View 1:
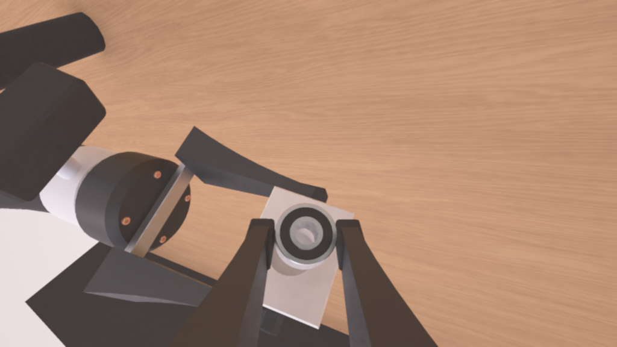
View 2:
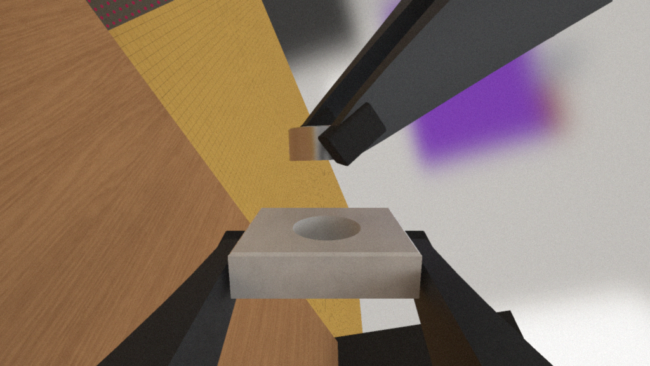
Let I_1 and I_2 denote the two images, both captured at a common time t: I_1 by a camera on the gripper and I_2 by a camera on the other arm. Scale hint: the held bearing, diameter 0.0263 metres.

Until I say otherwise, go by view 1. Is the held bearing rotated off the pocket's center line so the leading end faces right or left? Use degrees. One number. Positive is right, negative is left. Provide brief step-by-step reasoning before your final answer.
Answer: Leading end at x=303, y=239
10 mm back along its center line: x=305, y=233
If it were straight, that would be at x=302, y=233
The difference has a component of 3.1 px right
At about 2.36 px/mm, that's 3.1 / 2.36 = 1.3 mm
Its back end leans asin(1.3 / 10) = 7° that way, so its leading end points left
Answer: -7

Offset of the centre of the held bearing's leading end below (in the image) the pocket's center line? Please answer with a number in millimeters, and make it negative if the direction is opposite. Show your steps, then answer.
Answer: Leading end at x=303, y=239, pocket at x=291, y=249
Gap along the axis ≈ 25.7 mm
Pushed straight in, it lands at x=304, y=251
Its miss has a component of 1.6 px down in the image
Scale that way ≈ 1.89 px/mm
Offset = 1.6 / 1.89 = 0.8 mm
Answer: 0.8

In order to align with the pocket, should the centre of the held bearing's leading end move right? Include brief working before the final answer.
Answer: Leading end at x=303, y=239, pocket at x=291, y=249
Gap along the axis ≈ 25.7 mm
Pushed straight in, it lands at x=304, y=251
Its miss has a component of 13.1 px right
Scale that way ≈ 1.87 px/mm
Offset = 13.1 / 1.87 = 7.0 mm
Answer: no
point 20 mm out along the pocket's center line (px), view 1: x=289, y=240
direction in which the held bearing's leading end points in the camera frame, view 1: [-0.12, 0.44, 0.89]
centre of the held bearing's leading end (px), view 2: x=322, y=159
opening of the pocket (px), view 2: x=326, y=226
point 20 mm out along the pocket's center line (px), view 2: x=326, y=177
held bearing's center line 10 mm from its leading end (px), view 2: x=321, y=134
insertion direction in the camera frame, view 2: [0.00, 0.98, 0.22]
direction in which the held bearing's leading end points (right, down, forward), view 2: [0.03, 1.00, 0.09]
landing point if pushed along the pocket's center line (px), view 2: x=322, y=220

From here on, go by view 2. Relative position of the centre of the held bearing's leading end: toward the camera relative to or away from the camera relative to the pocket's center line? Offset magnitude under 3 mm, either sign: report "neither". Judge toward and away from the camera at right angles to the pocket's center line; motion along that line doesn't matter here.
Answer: away

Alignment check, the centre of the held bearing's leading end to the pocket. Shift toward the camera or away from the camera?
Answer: toward

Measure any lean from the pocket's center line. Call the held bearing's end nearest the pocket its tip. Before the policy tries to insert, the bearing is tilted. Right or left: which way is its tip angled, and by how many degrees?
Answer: Right, 2 degrees

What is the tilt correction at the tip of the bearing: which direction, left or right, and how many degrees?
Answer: Left, 2°
